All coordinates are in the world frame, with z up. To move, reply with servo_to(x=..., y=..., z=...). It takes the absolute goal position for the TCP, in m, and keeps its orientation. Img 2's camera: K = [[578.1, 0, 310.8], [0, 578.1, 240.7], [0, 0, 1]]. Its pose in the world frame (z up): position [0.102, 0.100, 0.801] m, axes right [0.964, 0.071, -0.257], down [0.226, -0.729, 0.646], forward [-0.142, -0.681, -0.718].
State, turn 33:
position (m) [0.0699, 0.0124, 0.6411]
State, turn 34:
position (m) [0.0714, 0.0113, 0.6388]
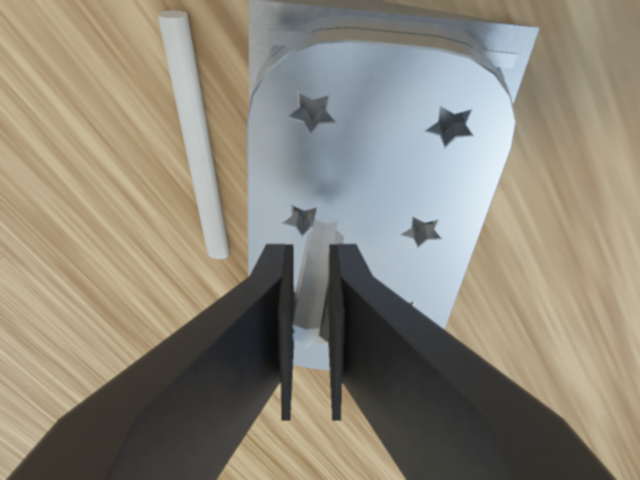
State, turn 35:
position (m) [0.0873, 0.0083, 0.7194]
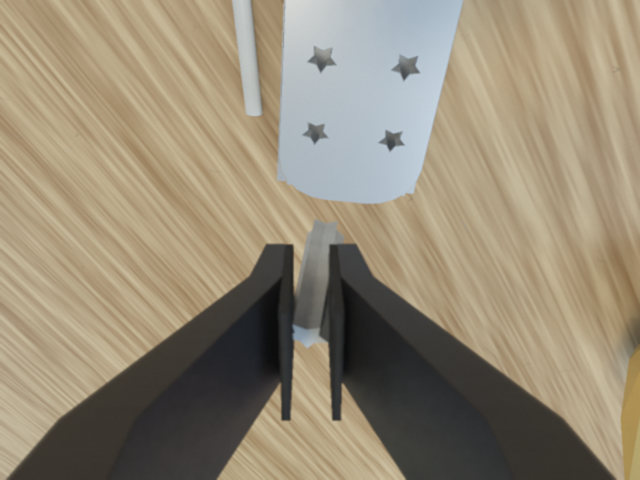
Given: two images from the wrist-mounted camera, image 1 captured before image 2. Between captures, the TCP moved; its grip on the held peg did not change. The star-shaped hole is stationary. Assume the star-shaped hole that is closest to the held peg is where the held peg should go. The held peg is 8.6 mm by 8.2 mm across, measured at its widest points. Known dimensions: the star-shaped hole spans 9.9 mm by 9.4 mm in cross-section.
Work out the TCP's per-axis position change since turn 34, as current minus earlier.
[0.0159, -0.0030, 0.0806]
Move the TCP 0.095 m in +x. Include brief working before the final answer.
Now at [0.0873, 0.0083, 0.7194]
Move by [0.0950, 0.0000, 0.0000]
x: 0.0873 + 0.0950 = 0.1823
y: 0.0083 + 0.0000 = 0.0083
z: 0.7194 + 0.0000 = 0.7194
Final answer: servo_to(x=0.1823, y=0.0083, z=0.7194)
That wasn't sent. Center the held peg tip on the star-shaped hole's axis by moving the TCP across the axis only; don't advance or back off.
servo_to(x=0.0816, y=0.0072, z=0.7205)
